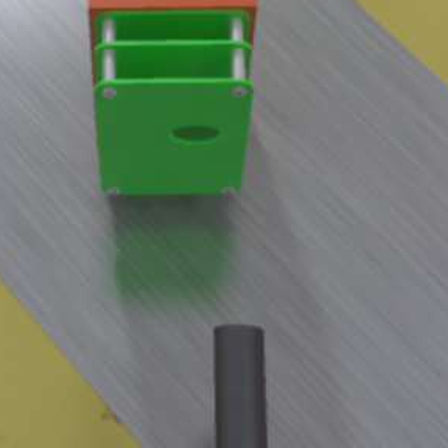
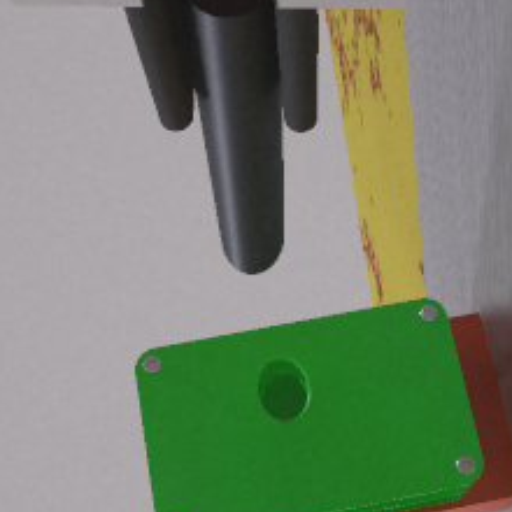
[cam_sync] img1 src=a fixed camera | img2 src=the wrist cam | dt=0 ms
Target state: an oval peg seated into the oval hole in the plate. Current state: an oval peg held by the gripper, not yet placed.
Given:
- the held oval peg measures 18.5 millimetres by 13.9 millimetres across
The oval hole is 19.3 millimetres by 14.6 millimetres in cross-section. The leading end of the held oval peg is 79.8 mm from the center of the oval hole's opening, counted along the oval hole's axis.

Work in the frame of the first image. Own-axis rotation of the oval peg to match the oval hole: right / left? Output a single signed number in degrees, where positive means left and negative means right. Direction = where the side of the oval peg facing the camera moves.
11

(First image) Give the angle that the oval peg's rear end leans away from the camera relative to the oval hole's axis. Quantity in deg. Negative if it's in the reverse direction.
2

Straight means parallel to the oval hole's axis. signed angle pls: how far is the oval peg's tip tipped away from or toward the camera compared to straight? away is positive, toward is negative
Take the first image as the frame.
-2°

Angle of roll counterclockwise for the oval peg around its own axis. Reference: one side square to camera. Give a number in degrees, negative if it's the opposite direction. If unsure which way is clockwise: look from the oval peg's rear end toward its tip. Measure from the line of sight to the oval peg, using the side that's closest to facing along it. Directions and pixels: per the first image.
-15
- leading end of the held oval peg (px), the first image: (238,330)
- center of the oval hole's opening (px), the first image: (196,135)
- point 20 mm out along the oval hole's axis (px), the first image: (197,181)
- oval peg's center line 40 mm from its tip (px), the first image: (241,440)
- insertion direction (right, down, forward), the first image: [0.02, -0.87, 0.50]
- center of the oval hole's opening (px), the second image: (282,388)
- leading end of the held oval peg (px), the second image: (252,235)
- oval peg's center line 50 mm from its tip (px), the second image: (241,112)
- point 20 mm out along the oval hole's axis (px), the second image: (279,369)
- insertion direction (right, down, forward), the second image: [-0.02, 0.31, 0.95]
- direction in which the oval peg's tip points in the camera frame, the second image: [-0.06, 0.30, 0.95]
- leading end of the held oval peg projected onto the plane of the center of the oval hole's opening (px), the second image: (273,347)
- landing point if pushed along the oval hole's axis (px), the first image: (230,134)
